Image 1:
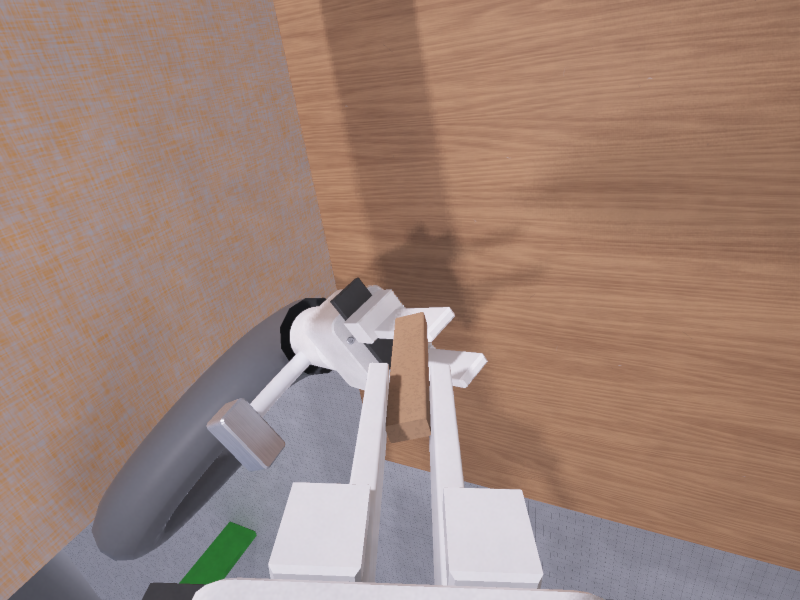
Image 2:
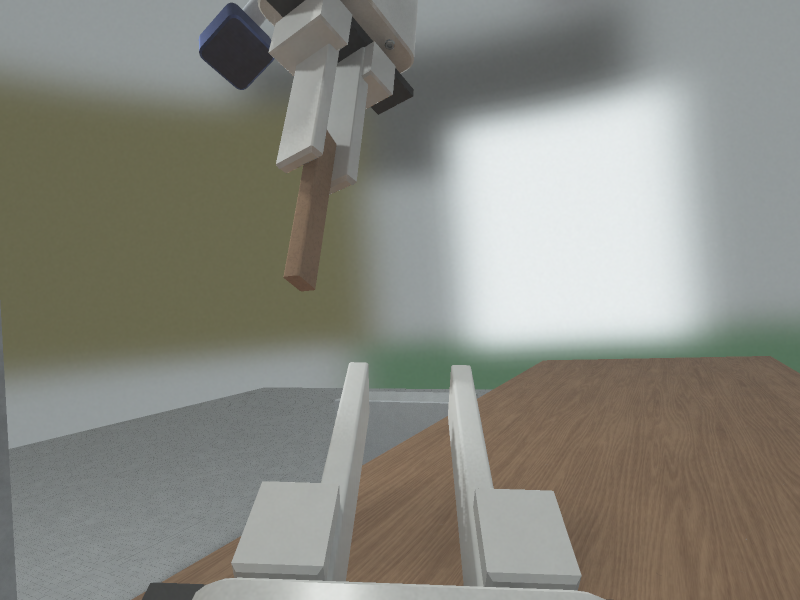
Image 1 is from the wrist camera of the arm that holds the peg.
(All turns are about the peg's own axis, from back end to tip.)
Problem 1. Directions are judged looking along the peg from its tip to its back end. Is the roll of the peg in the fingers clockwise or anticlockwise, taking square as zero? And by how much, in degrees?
17 deg clockwise

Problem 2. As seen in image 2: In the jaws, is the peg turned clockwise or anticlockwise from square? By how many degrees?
17 deg clockwise

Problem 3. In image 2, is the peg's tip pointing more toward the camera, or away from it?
toward

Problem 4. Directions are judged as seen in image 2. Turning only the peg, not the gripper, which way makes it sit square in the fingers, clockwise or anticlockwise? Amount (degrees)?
17 deg anticlockwise

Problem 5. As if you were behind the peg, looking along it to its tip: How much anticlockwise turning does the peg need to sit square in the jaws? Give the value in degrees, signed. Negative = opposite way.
-17
